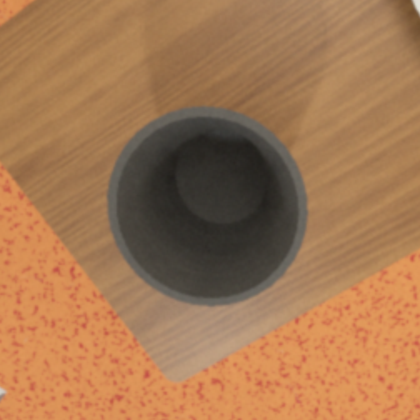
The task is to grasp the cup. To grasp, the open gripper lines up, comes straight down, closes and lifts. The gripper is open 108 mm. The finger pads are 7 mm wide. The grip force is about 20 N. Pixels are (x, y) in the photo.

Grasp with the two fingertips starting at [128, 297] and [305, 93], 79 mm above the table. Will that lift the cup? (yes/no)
yes
